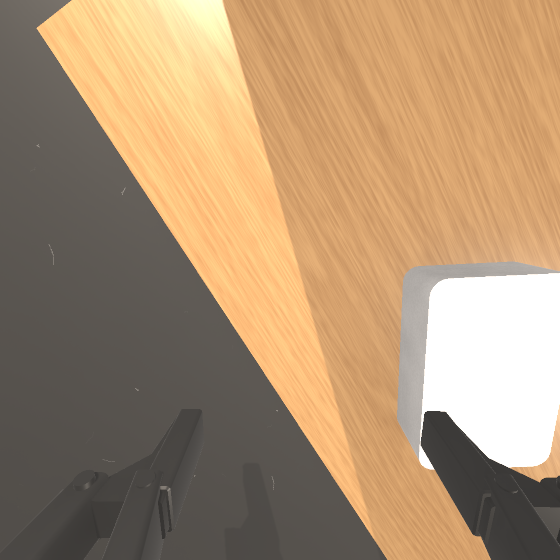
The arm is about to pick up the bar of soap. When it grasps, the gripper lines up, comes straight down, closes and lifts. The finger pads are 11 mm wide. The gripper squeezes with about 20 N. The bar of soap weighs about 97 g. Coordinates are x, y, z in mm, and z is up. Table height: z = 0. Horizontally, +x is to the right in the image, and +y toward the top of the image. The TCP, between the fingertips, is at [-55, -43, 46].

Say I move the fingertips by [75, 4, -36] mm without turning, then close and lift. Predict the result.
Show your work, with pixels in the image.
Open fingertips: [385, 363] and [550, 364]
Their height above the table: 10 mm
Way in: clear.
The fingers overlap it by 16 mm from their tips.
Width at the pads: 55 mm
Once gripped, the pads press on it head-on.
Weight: about 97 g
Center of mass: [473, 363], 2 mm horizontally from the middle of where it's gripped
The pads can hold that.
Answer: It's held firmly, and lifts cleanly.

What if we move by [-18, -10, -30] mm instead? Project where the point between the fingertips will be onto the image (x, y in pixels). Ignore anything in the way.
[266, 398]

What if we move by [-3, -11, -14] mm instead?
[301, 426]

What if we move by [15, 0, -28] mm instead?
[339, 381]

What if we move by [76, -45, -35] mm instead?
[457, 455]
